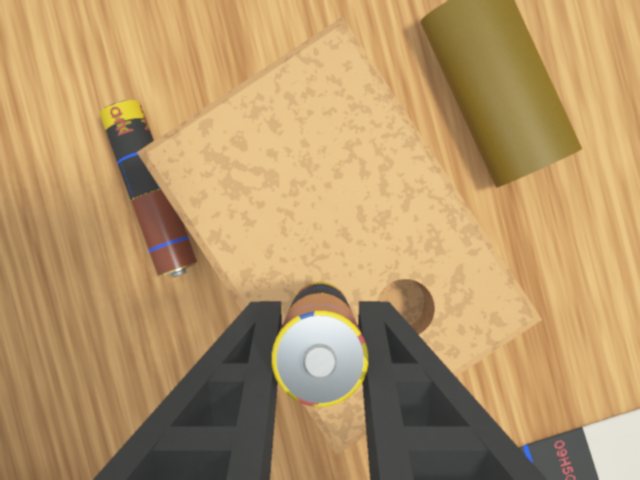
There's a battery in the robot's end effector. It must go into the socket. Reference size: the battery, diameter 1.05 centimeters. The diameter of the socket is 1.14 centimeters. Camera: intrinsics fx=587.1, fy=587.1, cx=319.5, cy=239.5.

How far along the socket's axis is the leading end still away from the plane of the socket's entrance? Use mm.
Hard to tell when looking along the axis: roughly 0 to 11 mm. A look from the side would settle it.

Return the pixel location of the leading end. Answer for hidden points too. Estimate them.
x=319, y=310

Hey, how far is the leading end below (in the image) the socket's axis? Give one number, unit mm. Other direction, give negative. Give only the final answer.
-0.4

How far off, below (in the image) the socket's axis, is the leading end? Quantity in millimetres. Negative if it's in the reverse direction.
-0.4

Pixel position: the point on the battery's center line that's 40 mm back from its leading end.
x=319, y=352

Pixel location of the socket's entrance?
x=405, y=308

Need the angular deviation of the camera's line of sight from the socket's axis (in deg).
11°

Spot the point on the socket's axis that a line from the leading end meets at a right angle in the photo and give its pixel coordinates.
x=409, y=311

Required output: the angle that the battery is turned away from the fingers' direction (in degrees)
28°

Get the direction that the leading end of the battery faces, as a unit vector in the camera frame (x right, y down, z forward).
[0.00, 0.00, 1.00]

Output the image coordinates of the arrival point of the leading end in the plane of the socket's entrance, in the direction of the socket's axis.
x=319, y=306

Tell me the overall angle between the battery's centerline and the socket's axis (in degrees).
0°
